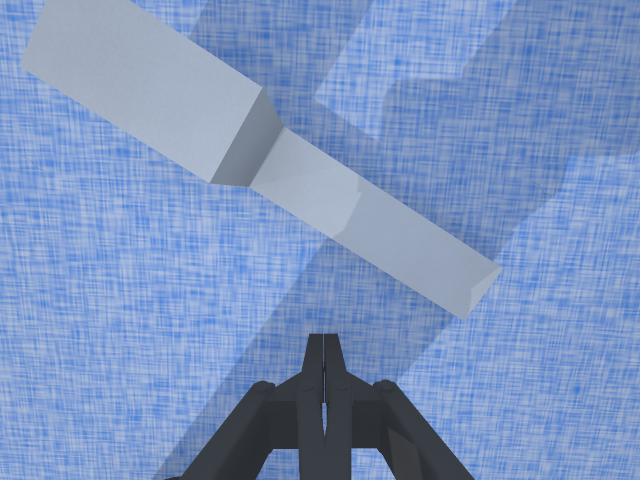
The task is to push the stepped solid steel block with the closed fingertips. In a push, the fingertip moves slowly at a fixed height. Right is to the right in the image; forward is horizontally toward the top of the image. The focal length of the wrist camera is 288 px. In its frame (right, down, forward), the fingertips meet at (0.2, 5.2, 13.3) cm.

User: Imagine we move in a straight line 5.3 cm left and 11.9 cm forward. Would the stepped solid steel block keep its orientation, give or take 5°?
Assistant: No.

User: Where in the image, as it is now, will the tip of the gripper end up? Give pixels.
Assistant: (191, 74)

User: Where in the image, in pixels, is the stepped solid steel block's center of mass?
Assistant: (254, 149)

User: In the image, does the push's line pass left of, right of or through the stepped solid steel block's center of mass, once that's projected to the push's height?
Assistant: Left of it
